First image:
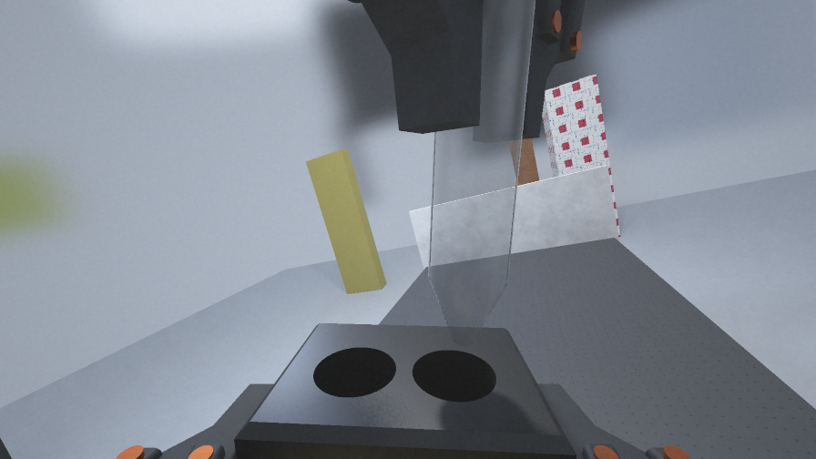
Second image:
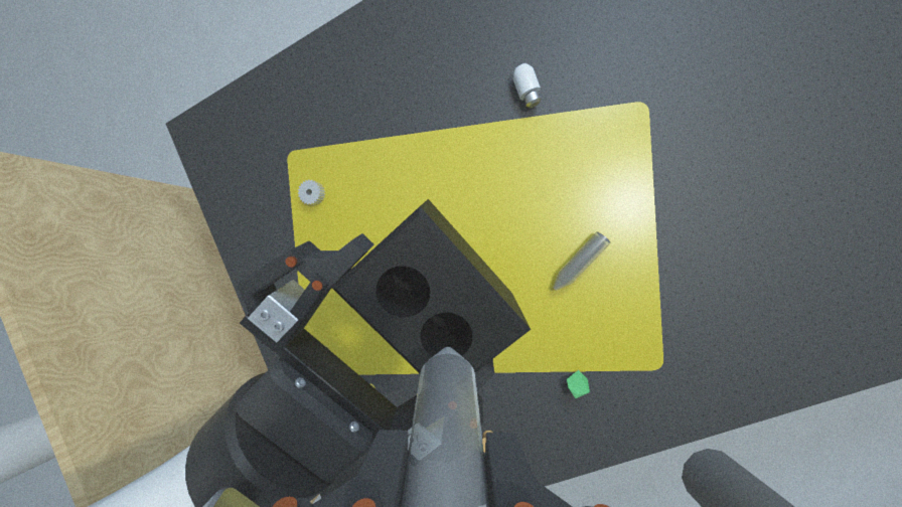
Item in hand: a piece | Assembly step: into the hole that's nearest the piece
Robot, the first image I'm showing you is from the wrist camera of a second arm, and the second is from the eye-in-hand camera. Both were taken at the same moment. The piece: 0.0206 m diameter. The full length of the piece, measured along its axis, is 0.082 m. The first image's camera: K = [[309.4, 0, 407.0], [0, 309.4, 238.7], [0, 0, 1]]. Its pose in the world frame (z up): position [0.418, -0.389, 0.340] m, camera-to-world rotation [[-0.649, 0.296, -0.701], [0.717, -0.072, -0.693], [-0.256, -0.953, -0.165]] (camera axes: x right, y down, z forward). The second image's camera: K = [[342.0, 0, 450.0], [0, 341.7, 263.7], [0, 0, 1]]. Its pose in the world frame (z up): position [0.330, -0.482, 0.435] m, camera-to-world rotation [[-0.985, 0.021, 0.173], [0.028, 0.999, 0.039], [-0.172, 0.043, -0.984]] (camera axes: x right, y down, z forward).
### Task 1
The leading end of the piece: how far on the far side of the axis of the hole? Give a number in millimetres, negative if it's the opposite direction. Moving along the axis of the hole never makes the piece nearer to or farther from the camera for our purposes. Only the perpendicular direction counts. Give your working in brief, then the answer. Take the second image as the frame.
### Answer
The second image: tip at (447, 352), hole at (446, 336)
The first image: tip at (462, 341), hole at (453, 372)
Let g be the gap along the axis, d the offset away from the second image's camera, and s the offset to the right in the second image
s ≈ 0.9 mm
In the second image it looks 6.4 mm out along the axis: 0.44 g + 0.9 d - 0.01 s = 6.4
In the first image it looks 8.2 mm out along the axis: 0.83 g - 0.34 d + 0.45 s = 8.2
Solving: g = 10.3 mm, d = 2.1 mm
Final answer: +2.1
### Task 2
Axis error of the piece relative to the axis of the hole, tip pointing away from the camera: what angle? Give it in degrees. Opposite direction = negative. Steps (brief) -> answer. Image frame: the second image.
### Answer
If it were straight, the piece would be seen about 29° from end-on
It's seen about 30° from end-on
Its tail end leans 30 - 29 = 1° away from the camera, so its tip points toward the camera
Final answer: -1
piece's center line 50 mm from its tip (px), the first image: (475, 154)
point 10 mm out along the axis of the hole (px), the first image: (454, 340)
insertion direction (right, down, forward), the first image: [0.00, 0.98, 0.20]
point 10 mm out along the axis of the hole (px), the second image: (446, 347)
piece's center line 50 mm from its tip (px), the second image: (446, 444)
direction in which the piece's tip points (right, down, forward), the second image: [0.00, -0.27, 0.96]
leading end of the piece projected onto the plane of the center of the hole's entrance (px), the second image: (448, 341)
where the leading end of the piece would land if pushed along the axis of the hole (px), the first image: (461, 374)
